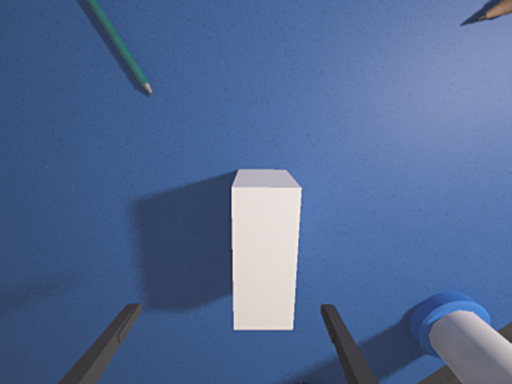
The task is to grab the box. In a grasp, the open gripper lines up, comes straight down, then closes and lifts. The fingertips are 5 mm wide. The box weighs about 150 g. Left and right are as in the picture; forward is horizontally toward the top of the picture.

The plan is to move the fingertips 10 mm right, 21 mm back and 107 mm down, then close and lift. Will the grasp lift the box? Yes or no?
Yes

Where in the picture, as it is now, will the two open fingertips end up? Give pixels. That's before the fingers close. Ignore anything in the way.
[208, 242] and [297, 243]

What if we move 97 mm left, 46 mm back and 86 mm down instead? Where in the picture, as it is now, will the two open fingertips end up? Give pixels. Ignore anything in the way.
[83, 279] and [179, 280]

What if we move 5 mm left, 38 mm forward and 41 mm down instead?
[157, 202] and [297, 203]
